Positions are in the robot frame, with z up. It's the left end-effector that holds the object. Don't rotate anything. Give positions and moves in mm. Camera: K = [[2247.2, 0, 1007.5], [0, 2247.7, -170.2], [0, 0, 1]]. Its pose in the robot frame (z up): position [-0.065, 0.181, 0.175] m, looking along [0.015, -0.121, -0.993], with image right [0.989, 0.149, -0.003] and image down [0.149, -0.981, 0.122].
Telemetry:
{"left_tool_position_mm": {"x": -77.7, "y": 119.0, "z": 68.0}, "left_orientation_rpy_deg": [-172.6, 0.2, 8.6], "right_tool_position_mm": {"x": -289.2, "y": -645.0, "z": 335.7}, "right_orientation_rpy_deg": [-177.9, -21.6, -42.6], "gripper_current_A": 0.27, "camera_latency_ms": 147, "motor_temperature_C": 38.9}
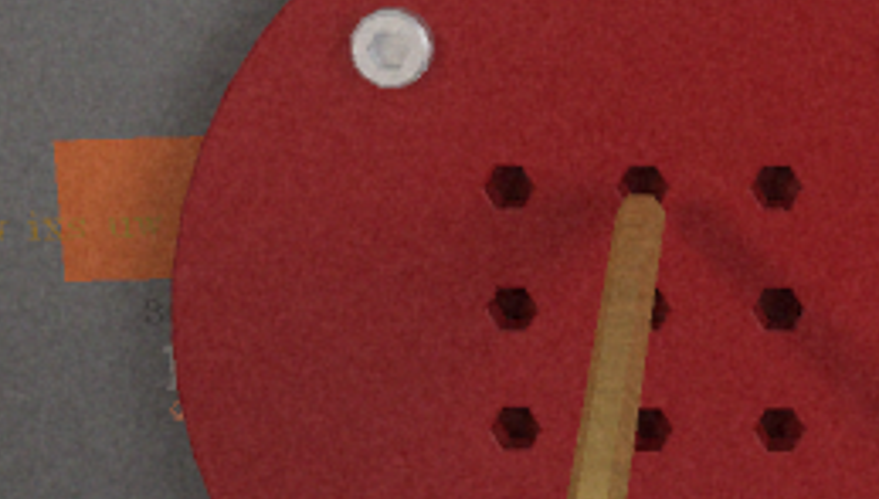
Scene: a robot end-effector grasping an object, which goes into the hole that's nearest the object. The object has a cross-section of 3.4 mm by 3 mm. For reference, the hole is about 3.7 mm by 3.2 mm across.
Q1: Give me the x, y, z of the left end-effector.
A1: {"x": -77.7, "y": 119.0, "z": 68.0}
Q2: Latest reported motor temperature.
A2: 38.9 C
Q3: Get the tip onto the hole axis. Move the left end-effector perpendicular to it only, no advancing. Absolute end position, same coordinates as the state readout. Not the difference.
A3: {"x": -78.5, "y": 119.0, "z": 68.0}
